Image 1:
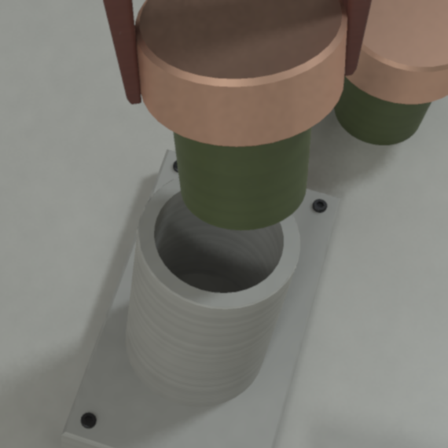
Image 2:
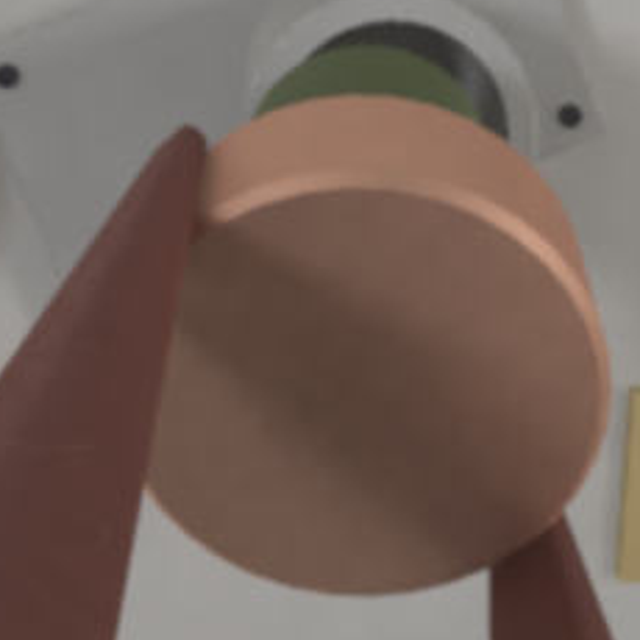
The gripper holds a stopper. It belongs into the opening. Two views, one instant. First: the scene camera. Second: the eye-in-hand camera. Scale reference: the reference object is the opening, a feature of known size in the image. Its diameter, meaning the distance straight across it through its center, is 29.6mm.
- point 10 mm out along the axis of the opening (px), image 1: (224, 212)
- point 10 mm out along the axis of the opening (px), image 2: (400, 153)
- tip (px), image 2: (366, 157)
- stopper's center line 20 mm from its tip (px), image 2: (364, 247)
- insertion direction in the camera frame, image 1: [0.01, 0.52, 0.85]
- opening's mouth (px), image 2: (392, 137)
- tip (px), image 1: (243, 186)
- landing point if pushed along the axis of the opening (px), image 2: (355, 131)
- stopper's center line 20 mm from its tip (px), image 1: (241, 115)
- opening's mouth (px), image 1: (218, 236)
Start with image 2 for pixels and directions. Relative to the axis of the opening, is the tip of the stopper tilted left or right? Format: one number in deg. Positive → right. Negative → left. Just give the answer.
5.4
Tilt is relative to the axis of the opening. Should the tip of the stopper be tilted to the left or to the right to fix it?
The tip should be tilted to the left.
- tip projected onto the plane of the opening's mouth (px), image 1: (233, 225)
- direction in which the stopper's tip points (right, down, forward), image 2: [0.02, -0.32, 0.95]
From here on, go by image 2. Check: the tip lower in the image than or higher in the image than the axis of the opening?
higher
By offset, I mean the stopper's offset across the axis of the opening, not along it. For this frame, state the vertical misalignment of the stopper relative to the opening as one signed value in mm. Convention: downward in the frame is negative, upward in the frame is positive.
+0.8 mm
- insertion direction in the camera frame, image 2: [-0.08, -0.08, 0.99]
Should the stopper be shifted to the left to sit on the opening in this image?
No
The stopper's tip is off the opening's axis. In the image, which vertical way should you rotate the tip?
Down
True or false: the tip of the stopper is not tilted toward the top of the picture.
False
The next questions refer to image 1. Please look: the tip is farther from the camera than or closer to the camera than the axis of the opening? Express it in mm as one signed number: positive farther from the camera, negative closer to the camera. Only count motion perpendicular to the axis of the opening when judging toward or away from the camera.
3.7
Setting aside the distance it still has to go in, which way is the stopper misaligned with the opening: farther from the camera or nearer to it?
Farther
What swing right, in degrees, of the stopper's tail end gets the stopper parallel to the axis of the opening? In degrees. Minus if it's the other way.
10.5
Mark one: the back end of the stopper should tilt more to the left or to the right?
right
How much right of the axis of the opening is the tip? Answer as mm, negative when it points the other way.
2.7
